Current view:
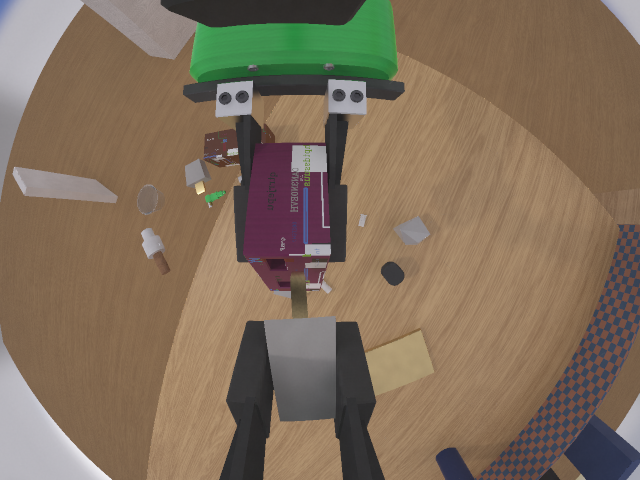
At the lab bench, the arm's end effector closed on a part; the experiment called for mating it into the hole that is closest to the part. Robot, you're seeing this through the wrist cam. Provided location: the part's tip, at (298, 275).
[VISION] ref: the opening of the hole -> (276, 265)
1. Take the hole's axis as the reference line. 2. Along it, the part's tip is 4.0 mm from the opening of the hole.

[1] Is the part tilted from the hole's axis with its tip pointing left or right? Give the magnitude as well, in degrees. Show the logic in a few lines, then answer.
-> Tip at (298, 275)
50 mm back along its center line: (306, 396)
If it were straight, that would be at (300, 397)
The difference has a component of 6.6 px right
At about 2.56 px/mm, that's 6.6 / 2.56 = 2.6 mm
Its back end leans asin(2.6 / 50) = 3° that way, so its tip points left
Final answer: 3° left
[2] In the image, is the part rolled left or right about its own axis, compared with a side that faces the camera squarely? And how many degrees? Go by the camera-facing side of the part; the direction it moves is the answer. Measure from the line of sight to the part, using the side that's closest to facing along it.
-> 1° left
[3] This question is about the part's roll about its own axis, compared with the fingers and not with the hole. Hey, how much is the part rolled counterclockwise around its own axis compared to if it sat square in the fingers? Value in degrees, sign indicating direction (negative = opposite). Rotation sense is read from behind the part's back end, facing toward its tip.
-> 0
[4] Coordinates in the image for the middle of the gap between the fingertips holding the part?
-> (302, 345)
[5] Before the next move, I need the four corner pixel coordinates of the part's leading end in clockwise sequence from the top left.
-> (291, 271), (303, 271), (303, 277), (293, 278)
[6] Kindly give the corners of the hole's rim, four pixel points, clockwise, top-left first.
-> (265, 259), (283, 259), (287, 270), (271, 270)
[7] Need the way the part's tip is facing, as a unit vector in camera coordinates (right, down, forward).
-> [-0.08, -0.94, 0.34]
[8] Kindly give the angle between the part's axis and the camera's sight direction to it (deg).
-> 77
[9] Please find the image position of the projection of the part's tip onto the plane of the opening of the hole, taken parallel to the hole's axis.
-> (298, 265)
